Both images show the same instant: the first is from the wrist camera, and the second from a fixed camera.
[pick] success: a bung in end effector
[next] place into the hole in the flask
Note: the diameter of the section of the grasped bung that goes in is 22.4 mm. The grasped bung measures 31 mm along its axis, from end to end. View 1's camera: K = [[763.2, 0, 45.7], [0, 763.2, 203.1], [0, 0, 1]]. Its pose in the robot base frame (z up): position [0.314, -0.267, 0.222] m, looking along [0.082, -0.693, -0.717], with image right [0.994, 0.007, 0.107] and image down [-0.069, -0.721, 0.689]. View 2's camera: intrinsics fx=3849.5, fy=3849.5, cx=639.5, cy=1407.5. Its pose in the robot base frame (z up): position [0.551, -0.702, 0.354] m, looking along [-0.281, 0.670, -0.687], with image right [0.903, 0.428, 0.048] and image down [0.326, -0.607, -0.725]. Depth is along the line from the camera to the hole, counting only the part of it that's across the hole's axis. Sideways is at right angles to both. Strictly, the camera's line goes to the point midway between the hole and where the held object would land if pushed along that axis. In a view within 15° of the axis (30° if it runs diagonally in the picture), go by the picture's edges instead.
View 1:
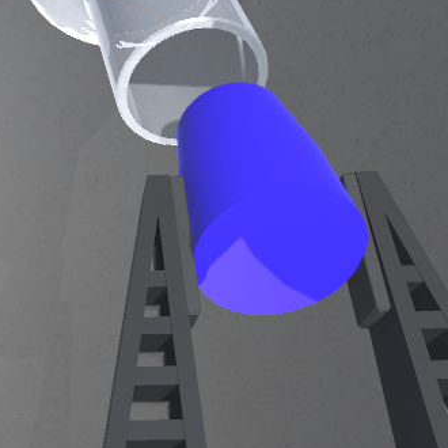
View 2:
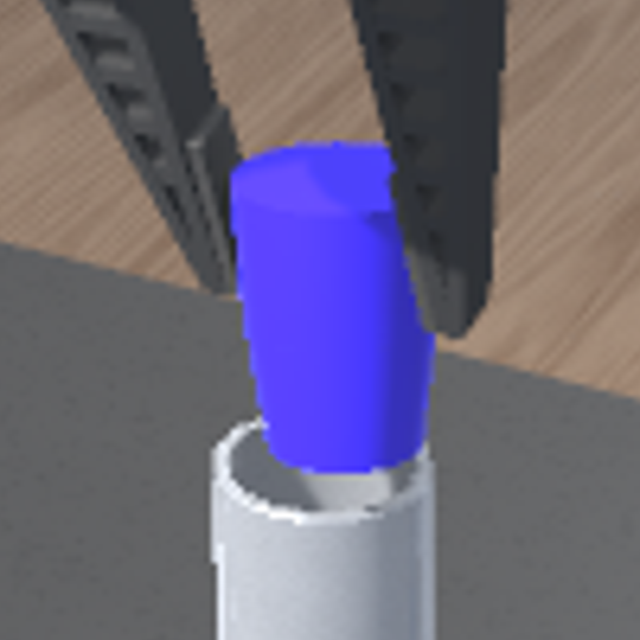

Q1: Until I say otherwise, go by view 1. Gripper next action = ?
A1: Tilt the bung's back end 7° further from the camera, pivoting on its leading end. Shift the bung 2.9 mm to the left and 6.6 mm nearer to the camera. Then push it straight in.
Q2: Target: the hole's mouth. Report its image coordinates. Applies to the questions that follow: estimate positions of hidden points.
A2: [192, 86]
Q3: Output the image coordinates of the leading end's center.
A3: [230, 129]
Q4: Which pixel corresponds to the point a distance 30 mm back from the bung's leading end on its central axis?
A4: [276, 249]
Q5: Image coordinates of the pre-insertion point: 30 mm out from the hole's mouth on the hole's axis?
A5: [244, 209]
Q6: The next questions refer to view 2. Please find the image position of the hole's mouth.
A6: [323, 462]
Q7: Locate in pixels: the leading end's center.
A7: [345, 442]
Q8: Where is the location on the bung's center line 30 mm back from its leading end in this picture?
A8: [336, 188]
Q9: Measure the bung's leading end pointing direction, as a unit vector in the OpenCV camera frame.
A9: [-0.01, 0.80, 0.60]
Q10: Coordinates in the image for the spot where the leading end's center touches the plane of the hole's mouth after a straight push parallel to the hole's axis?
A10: [346, 491]
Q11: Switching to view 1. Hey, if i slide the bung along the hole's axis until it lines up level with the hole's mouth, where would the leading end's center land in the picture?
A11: [220, 106]
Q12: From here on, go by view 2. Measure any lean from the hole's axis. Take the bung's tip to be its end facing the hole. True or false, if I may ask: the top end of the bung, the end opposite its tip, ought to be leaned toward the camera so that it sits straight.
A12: True
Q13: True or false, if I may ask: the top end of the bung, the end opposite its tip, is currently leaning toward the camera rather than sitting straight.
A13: False
